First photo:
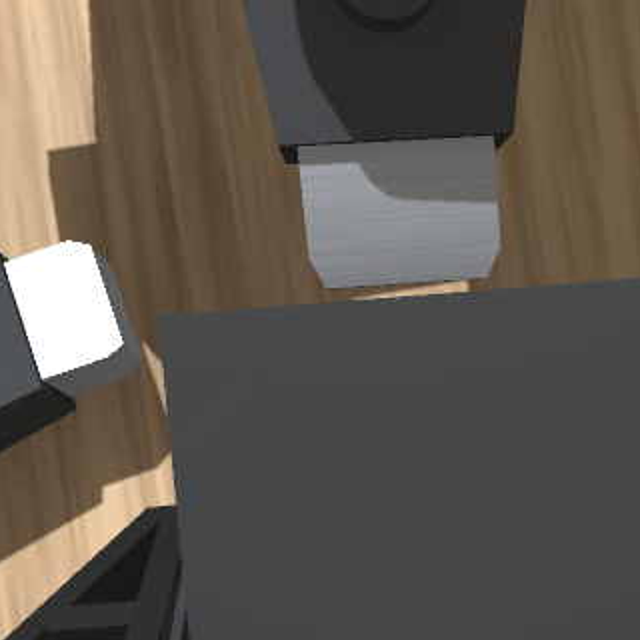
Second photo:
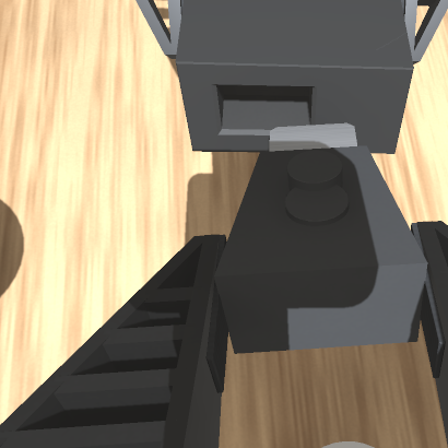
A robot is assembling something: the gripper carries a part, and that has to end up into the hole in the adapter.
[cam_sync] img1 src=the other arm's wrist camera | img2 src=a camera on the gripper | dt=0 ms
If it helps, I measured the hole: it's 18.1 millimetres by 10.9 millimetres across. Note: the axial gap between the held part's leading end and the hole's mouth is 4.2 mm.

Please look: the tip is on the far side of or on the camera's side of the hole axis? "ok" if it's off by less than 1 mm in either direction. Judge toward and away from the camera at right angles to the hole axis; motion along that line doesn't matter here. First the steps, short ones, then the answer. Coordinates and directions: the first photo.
The first photo: tip at (405, 283), hole at (515, 314)
The second photo: tip at (313, 142), hole at (265, 111)
Let g be the gap along the axis, d the offset away from the first photo's camera, and s the offset to the right in the first photo
s ≈ -9.4 mm
In the first photo it looks 3.5 mm out along the axis: 0.98 g - 0.19 d - 0.01 s = 3.5
In the second photo it looks 5.4 mm out along the axis: 0.66 g + 0.75 d + 0.02 s = 5.4
Solving: g = 4.2 mm, d = 3.8 mm
=> far side
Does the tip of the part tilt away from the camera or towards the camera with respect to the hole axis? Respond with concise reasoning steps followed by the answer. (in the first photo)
Tip at (405, 283)
20 mm back along its center line: (384, 37)
If it were straight, that would be at (386, 53)
The difference has a component of 21.5 px towards the camera
At about 5.32 px/mm, that's 21.5 / 5.32 = 4.0 mm
Its rear end leans asin(4.0 / 20) = 12° that way, so its tip points away from the camera
=> away
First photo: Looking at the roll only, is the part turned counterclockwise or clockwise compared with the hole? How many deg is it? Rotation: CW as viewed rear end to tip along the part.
5° counterclockwise
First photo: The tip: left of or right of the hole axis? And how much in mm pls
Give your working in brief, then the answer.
Tip at (405, 283), hole at (515, 314)
Gap along the axis ≈ 4.2 mm
Pushed straight in, it lands at (409, 330)
Its miss has a component of 107.0 px left
Scale that way ≈ 11.37 px/mm
Offset = 107.0 / 11.37 = 9.4 mm
=> 9.4 mm left
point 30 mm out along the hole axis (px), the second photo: (264, 233)
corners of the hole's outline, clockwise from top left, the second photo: (216, 87), (312, 89), (310, 133), (221, 131)
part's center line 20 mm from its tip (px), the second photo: (317, 204)
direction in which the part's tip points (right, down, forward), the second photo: [-0.06, -0.73, 0.68]
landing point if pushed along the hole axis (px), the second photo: (312, 127)
